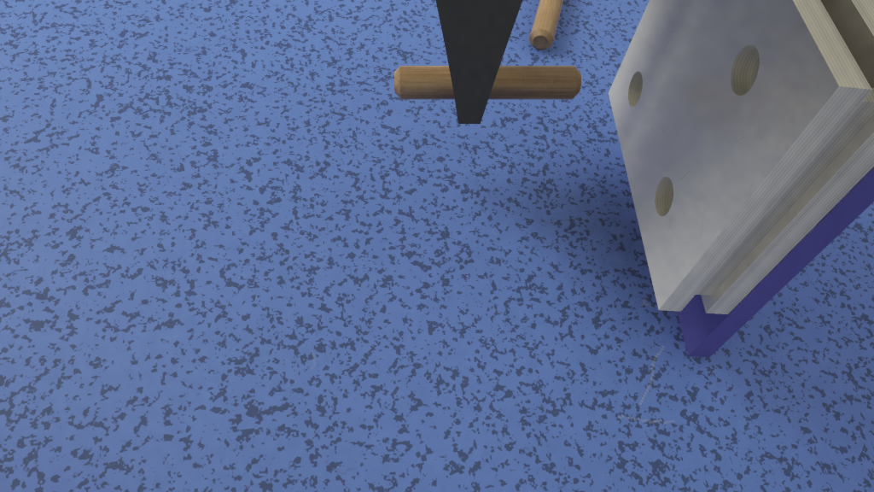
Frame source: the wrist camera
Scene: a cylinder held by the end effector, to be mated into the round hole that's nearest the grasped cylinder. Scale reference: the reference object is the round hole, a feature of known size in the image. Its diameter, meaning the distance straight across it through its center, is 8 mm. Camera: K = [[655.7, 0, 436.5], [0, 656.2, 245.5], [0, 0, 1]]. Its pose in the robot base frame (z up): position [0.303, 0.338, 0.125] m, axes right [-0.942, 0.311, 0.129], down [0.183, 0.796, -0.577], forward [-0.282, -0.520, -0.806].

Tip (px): (579, 82)
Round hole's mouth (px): (635, 89)
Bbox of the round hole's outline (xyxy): [628, 71, 642, 106]
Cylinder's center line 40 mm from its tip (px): (401, 82)
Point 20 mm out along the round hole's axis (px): (549, 80)
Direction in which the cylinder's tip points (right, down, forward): [1.00, 0.00, 0.00]
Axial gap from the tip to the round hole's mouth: 13.5 mm
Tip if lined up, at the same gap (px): (577, 83)
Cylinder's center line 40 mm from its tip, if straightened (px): (401, 64)
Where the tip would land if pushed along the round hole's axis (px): (636, 88)
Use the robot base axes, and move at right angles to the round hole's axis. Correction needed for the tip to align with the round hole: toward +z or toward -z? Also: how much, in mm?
-z, 0.6 mm
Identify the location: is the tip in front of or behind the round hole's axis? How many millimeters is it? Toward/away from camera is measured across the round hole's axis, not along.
In front, 0.8 mm
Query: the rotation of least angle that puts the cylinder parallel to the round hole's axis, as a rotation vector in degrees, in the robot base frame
[-2, -7, 0]
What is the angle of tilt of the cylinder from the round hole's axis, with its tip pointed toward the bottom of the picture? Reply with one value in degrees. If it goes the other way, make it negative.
-5.5
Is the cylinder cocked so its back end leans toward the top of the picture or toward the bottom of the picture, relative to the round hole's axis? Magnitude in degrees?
Down, 5.5 degrees
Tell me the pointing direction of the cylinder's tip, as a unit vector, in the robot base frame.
[-0.94, 0.31, 0.13]
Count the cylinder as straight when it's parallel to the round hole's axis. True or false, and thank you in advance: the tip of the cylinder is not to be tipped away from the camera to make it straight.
False
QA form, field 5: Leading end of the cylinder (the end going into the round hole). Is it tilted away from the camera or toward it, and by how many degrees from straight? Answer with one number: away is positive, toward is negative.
-4.9°
